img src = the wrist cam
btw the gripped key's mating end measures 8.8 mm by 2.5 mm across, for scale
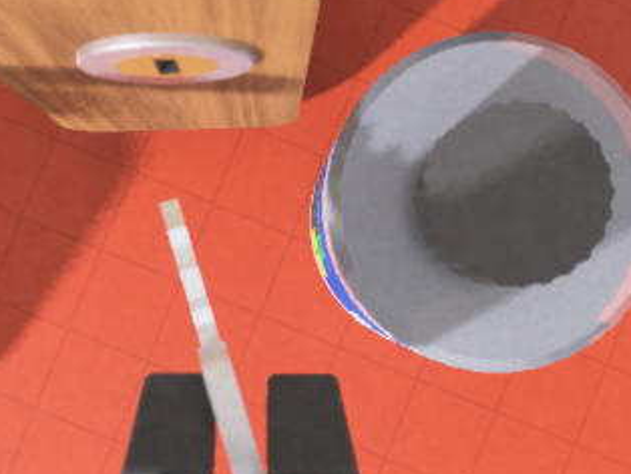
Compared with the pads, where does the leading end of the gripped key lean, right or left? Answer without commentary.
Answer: Left
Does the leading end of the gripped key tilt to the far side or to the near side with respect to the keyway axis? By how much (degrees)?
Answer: Far side, 16°
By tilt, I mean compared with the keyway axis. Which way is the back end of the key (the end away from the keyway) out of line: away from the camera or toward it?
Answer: Toward it
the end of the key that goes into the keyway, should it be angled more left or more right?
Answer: right
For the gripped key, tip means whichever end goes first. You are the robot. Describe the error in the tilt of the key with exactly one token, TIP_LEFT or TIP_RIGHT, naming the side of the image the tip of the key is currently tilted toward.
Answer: TIP_LEFT
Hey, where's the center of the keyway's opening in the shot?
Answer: [167, 66]
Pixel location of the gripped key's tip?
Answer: [169, 203]
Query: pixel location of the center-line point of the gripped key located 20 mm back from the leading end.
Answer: [210, 341]
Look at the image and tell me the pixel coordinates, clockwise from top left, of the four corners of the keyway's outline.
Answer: [152, 59], [175, 58], [181, 73], [159, 74]
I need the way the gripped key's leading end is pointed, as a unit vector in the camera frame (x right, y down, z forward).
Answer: [-0.30, -0.92, 0.26]
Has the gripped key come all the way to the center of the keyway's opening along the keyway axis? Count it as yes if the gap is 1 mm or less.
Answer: No
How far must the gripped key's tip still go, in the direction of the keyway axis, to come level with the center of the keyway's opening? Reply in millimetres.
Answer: 20 mm
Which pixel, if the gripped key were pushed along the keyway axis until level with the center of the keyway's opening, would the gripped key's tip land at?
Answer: [165, 60]
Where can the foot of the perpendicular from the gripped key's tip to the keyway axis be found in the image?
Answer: [171, 206]
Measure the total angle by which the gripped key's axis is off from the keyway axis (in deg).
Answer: 21°
